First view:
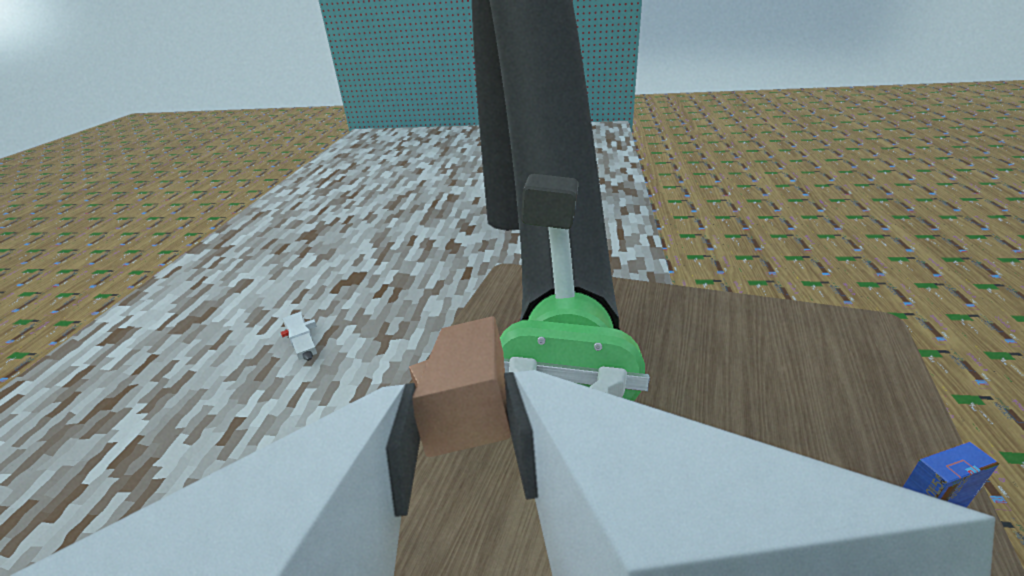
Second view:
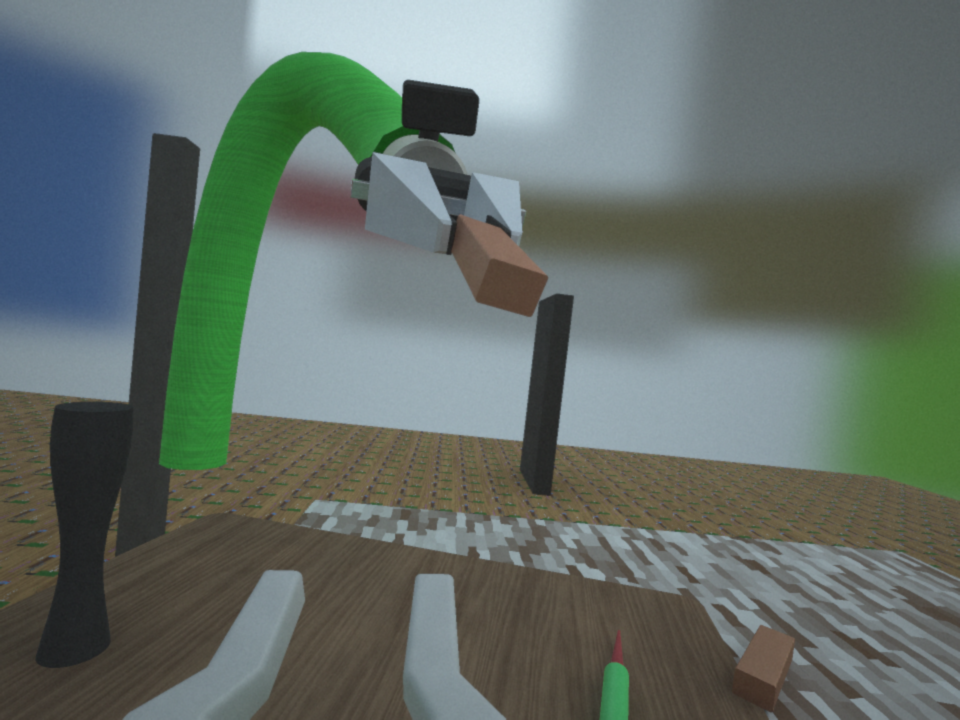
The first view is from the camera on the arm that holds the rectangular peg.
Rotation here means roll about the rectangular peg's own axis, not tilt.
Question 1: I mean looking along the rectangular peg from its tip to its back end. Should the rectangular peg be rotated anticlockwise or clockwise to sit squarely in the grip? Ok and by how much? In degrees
anticlockwise, 8 deg

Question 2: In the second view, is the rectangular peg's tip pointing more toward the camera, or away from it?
toward

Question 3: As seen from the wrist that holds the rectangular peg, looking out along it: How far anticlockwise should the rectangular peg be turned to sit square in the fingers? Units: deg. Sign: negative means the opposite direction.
-8

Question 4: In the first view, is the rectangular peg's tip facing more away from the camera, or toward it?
away
